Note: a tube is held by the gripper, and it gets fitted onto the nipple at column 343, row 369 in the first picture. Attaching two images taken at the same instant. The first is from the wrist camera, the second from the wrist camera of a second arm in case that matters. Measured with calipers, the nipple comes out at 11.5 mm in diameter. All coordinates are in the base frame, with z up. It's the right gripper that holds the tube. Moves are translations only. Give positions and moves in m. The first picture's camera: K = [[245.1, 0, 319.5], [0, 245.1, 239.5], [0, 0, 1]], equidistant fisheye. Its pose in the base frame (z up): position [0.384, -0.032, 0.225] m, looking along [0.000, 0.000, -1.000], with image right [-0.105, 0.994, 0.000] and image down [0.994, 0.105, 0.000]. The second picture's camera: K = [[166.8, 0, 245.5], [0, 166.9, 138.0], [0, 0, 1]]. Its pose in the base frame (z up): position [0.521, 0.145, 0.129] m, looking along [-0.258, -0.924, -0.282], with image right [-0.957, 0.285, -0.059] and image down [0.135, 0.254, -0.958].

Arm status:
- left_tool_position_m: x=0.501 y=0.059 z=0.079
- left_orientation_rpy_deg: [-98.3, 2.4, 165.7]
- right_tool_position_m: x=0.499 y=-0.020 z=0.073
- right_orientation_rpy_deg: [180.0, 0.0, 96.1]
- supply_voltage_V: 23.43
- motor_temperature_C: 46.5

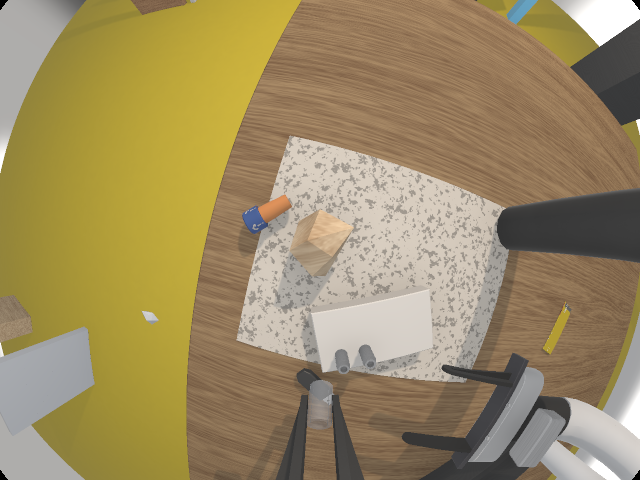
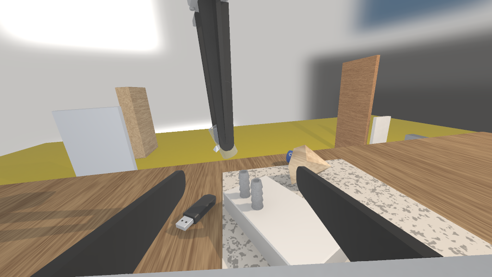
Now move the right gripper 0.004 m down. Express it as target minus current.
x=0.000 y=0.000 z=-0.004
